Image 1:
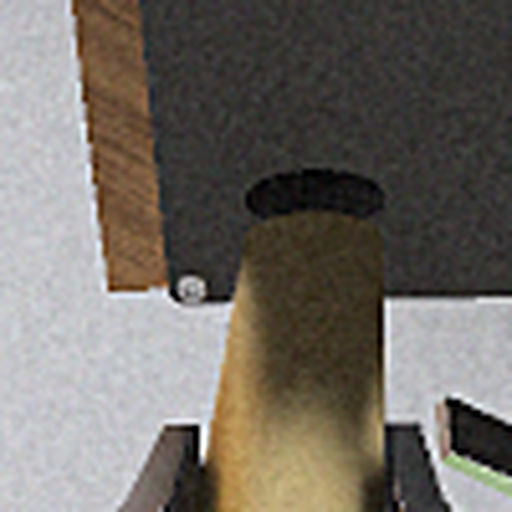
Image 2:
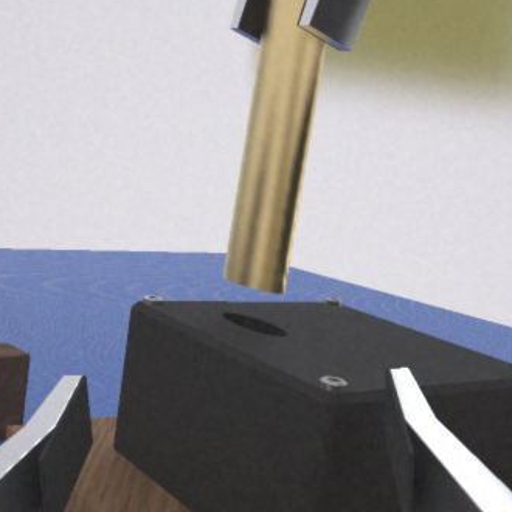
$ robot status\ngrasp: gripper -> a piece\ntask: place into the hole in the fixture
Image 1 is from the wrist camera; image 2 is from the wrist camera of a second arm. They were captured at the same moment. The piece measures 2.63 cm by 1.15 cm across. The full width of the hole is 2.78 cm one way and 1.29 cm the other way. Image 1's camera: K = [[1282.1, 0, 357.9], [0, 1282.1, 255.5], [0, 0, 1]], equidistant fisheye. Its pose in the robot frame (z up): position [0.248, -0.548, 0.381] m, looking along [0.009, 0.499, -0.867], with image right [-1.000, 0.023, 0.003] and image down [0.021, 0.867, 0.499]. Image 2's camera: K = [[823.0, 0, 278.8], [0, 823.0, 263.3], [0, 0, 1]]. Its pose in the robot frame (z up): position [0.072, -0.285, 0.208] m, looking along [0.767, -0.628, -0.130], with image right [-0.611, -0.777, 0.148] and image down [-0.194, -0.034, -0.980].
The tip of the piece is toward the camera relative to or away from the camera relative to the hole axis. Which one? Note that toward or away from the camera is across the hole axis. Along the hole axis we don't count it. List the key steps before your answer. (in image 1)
Image 1: tip at (314, 239), hole at (315, 199)
Image 2: tip at (252, 284), hole at (253, 324)
Let g be the gap along the axis, d the offset away from image 1's camera, and s the offset to the right in image 1
s ≈ 0.2 mm
In image 1 it looks 7.6 mm out along the axis: 0.46 g + 0.89 d = 7.6
In image 2 it looks 11.3 mm out along the axis: 0.98 g - 0.11 d - 0.17 s = 11.3
Solving: g = 11.8 mm, d = 2.4 mm
=> Away
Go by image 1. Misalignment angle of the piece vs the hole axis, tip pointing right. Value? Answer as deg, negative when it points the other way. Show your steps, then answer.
Tip at (314, 239)
50 mm back along its center line: (301, 387)
If it were straight, that would be at (305, 395)
The difference has a component of 4.8 px left
At about 6.42 px/mm, that's 4.8 / 6.42 = 0.7 mm
Its tail end leans asin(0.7 / 50) = 1° that way, so its tip points right
=> +1
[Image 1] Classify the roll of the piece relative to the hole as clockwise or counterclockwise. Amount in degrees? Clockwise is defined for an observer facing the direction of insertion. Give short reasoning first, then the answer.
Across its tip, its midline runs from (246, 240) to (381, 238)
Matched to the hole, that would run from (246, 240) to (381, 238)
So it's rolled about 0°
=> 0 degrees
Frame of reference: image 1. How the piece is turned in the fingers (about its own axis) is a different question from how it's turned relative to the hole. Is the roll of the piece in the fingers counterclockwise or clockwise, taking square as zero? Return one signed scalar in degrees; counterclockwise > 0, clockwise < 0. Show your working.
Across its tip, its midline runs from (246, 240) to (381, 238)
Square in the fingers, that would run from (246, 240) to (381, 238)
So it's rolled about 0°
=> 0
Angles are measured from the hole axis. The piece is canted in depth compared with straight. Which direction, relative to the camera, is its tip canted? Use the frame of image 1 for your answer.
Away from the camera
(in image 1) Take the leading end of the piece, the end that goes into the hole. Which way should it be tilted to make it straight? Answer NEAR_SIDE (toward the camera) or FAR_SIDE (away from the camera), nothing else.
NEAR_SIDE
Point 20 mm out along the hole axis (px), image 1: (312, 249)
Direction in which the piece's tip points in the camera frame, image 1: [0.01, -0.47, 0.88]
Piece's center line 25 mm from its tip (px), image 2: (266, 199)
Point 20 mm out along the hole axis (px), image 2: (263, 257)
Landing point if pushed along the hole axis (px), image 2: (247, 324)
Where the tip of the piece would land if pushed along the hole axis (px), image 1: (315, 210)
